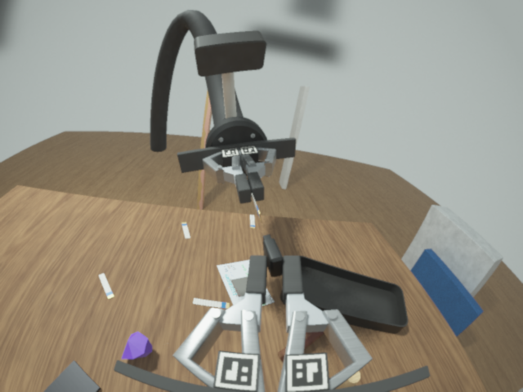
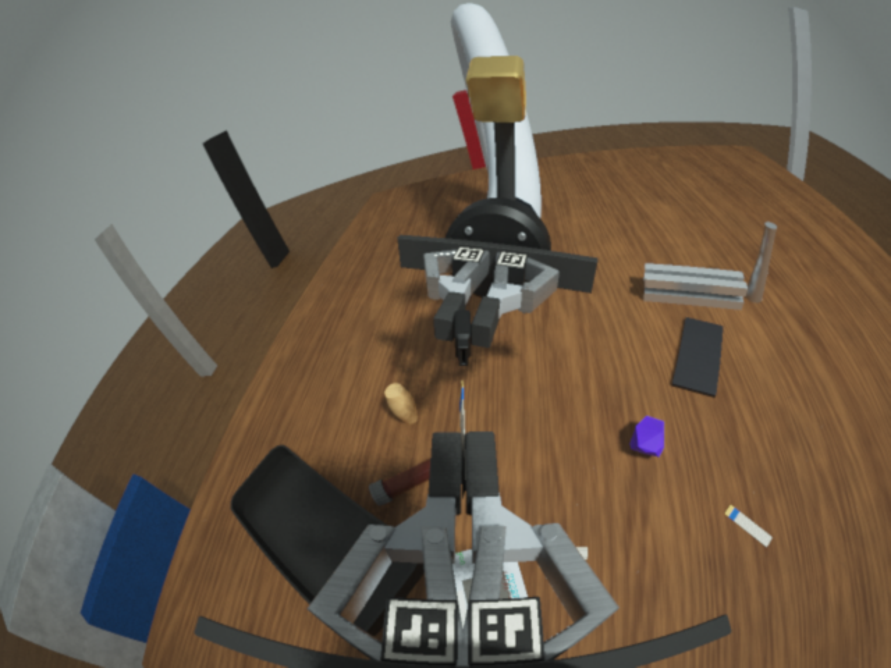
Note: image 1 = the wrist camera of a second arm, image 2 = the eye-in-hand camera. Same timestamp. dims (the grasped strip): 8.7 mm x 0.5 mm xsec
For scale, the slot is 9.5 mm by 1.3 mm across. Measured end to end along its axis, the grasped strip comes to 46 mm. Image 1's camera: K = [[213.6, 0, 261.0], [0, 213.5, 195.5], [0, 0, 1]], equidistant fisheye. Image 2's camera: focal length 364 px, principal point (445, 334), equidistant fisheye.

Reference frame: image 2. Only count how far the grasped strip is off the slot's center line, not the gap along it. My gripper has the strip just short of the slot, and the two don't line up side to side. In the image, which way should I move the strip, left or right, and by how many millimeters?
Right, 1 mm
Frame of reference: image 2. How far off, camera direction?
5 mm too close to the camera.
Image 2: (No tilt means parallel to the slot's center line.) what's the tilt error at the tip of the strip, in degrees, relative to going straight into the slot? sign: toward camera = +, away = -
-7°
